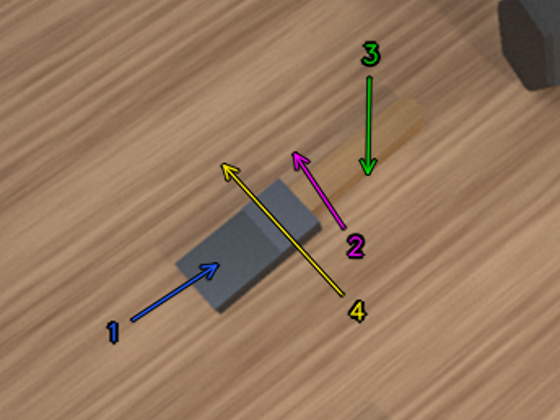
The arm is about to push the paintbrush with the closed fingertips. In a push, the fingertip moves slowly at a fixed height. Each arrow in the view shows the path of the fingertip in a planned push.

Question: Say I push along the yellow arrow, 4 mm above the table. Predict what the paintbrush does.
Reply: It slides, and turns clockwise by about 45° (seen from above).
